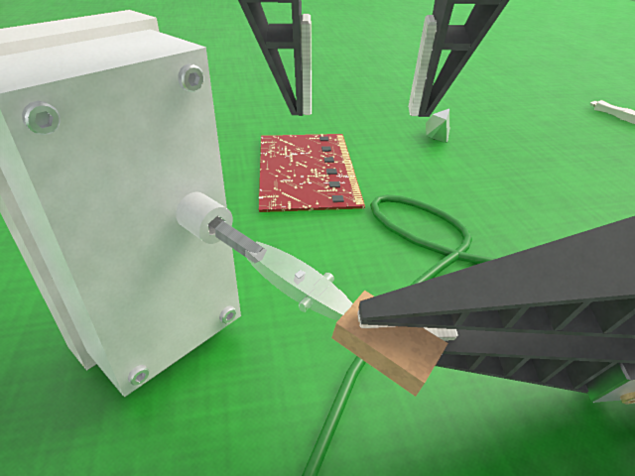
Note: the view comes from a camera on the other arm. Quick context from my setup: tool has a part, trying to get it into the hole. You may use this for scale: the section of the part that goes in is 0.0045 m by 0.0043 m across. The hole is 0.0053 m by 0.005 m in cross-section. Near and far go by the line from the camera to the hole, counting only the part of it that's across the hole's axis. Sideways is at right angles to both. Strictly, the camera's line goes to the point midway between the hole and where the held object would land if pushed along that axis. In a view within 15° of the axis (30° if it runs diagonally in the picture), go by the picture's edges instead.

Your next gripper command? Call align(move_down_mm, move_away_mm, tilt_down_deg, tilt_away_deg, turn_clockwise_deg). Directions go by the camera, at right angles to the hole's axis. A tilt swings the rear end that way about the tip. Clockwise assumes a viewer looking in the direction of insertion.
align(-0.1, 0.0, 0, -13, 0)
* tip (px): [220, 228]
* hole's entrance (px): [216, 225]
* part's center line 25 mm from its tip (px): [299, 281]
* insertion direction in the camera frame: [-0.73, -0.42, 0.53]
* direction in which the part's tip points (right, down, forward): [-0.80, -0.49, 0.33]
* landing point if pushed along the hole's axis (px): [216, 226]
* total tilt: 13°
